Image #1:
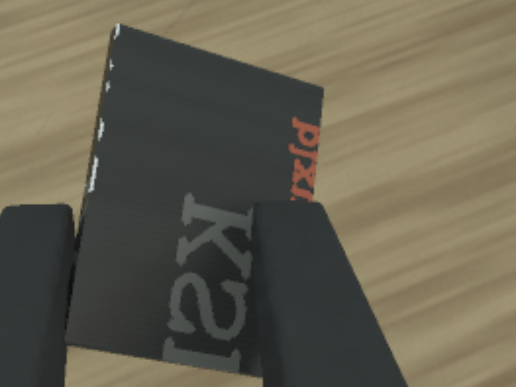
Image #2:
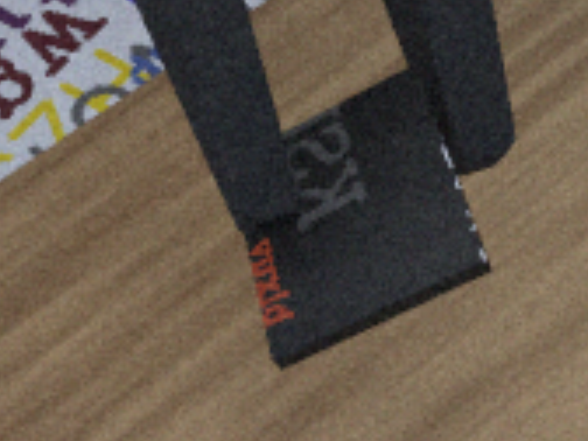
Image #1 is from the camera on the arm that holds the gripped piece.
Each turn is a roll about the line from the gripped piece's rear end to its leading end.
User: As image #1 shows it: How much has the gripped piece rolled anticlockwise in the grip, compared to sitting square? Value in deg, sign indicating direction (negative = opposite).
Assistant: -23
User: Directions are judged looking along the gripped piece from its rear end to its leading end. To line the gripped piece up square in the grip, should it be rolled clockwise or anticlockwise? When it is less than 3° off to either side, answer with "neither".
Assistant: Anticlockwise
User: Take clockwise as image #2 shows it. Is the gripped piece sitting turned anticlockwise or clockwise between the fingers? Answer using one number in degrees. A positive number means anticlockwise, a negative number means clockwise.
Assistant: +23
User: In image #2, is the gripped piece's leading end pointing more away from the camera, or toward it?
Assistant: Toward
